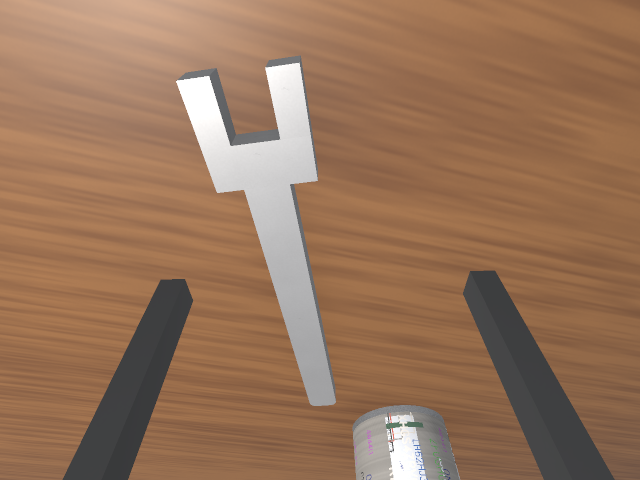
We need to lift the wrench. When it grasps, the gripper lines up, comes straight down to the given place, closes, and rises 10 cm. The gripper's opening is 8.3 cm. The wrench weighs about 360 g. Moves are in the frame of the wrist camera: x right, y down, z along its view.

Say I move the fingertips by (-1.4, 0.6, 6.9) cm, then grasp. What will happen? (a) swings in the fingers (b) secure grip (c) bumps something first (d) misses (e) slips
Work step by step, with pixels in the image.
Open fingertips: (214, 280) and (379, 276)
Their height above the table: 0.3 cm
Way in: clear.
The fingers overlap it by 0.7 cm from their tips.
Width at the pads: 1.8 cm
Once gripped, the pads press on it about 5° from head-on.
Weight: about 360 g
Center of mass: (293, 280), 0.1 cm horizontally from the middle of where it's gripped
The pads can hold that.
Answer: b
